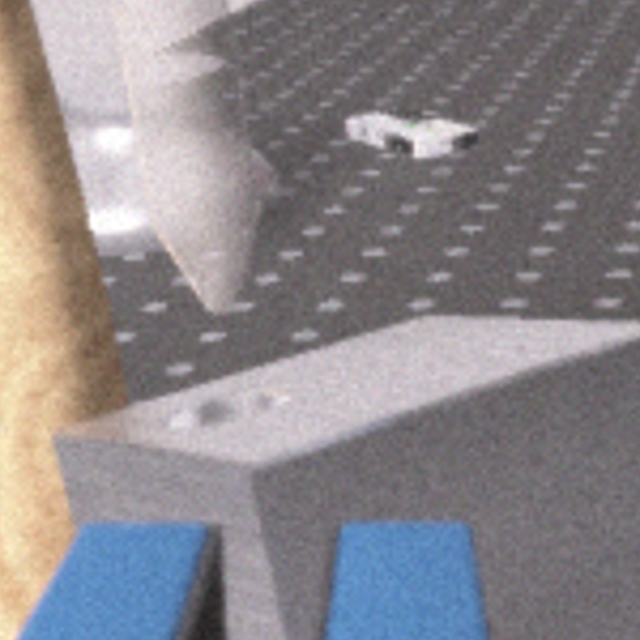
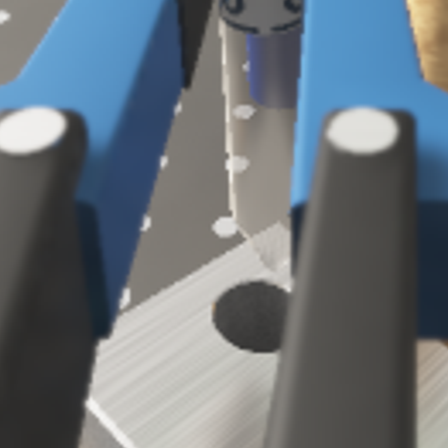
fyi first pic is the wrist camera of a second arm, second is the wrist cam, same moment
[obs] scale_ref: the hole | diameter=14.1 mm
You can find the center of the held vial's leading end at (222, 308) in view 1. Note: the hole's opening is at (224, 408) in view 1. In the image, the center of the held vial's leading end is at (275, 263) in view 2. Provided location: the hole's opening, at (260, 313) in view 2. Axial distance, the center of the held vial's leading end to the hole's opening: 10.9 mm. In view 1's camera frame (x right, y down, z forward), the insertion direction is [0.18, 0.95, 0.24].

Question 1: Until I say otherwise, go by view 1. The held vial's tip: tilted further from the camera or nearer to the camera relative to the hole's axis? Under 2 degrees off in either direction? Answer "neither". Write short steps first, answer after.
If it were straight, the held vial would be seen about 82° from end-on
It's seen about 71° from end-on
Its back end leans 82 - 71 = 11° nearer to the camera, so its tip points further from the camera
=> Further
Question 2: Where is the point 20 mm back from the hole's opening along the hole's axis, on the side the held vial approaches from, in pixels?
(185, 231)
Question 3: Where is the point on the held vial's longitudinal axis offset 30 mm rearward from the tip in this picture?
(175, 34)
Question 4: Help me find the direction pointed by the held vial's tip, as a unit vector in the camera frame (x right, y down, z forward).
[0.11, 0.90, 0.41]
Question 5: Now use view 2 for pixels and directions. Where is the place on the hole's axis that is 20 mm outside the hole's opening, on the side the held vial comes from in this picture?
(279, 201)
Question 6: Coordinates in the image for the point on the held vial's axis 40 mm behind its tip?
(266, 29)
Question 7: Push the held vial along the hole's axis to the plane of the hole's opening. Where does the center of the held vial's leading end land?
(264, 324)
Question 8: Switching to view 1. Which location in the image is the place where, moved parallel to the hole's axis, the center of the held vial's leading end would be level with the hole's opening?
(243, 404)
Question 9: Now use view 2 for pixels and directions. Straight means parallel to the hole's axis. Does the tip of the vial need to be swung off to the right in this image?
No.
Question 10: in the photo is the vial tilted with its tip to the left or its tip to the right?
right
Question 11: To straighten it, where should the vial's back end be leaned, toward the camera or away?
It should be leaned away from the camera.
